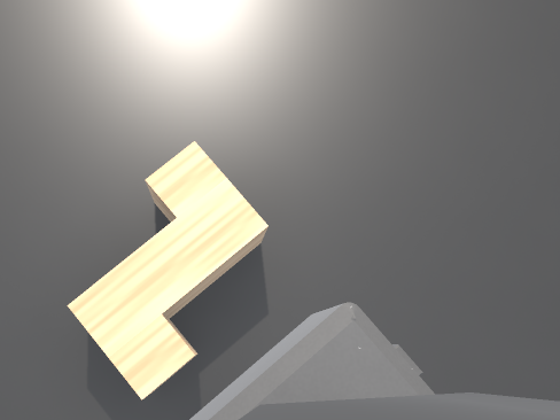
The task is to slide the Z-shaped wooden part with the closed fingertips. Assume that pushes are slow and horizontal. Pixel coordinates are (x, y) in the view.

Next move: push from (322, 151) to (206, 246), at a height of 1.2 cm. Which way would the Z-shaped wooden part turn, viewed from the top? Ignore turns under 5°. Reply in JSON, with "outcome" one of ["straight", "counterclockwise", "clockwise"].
{"outcome": "straight"}
